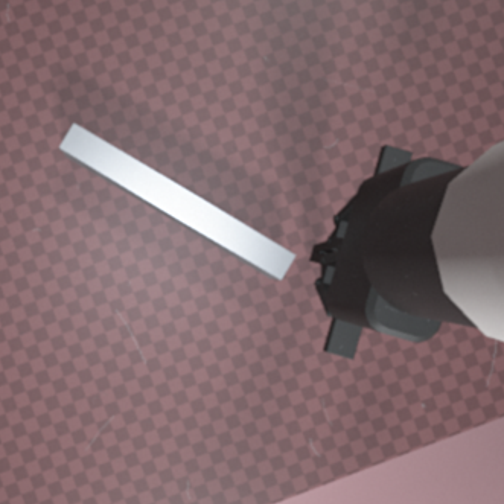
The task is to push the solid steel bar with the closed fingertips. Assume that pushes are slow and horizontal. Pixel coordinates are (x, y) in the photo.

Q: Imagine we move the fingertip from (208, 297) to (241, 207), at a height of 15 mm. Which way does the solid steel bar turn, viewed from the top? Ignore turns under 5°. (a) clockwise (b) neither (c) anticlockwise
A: c

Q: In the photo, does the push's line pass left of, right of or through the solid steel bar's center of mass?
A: Right of it

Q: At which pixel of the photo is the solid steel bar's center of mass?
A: (176, 204)

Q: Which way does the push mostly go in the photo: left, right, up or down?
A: up
